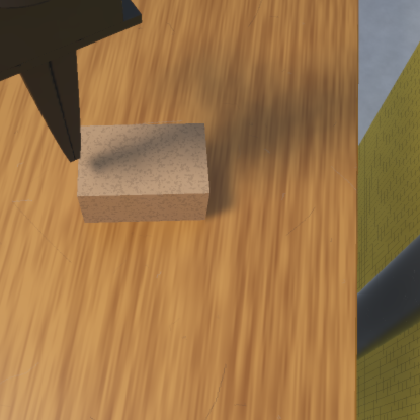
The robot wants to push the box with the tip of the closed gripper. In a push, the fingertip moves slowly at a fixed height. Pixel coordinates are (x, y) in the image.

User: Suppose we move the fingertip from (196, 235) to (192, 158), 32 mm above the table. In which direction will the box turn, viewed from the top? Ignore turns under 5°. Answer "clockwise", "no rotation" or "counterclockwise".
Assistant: counterclockwise

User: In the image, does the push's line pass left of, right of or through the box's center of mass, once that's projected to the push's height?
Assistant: Right of it

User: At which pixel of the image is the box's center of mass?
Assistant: (143, 173)

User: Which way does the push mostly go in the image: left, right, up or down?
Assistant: up
